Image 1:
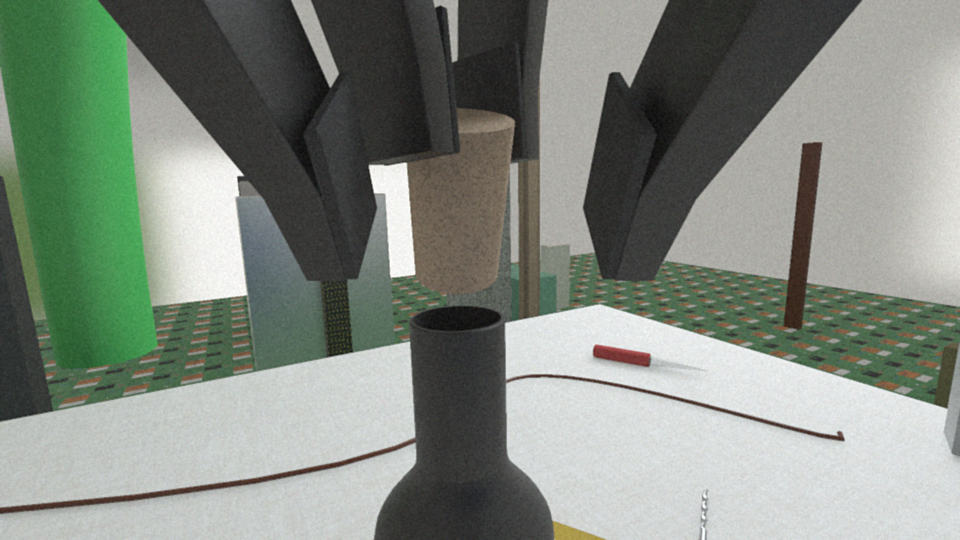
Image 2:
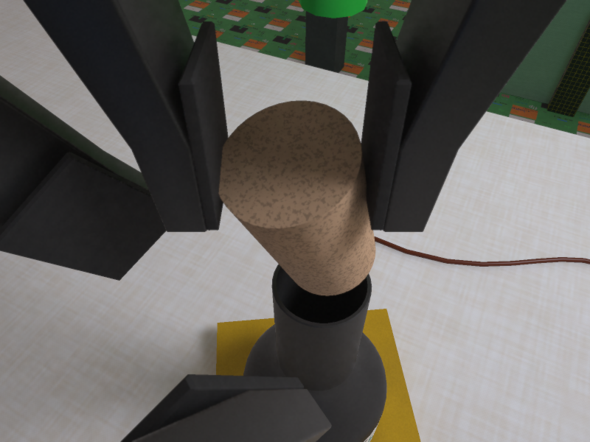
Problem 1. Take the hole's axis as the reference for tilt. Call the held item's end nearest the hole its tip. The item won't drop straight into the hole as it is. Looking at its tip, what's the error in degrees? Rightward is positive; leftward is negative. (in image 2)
+12°
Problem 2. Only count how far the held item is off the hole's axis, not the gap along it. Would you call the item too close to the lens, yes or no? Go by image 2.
No
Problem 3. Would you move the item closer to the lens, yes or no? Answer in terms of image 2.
Yes
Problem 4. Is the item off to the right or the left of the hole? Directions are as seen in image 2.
It's off to the right.
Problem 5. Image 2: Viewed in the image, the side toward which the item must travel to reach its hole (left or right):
Left
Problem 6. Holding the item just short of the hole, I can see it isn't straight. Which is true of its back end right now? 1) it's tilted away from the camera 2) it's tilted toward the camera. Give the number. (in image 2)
2
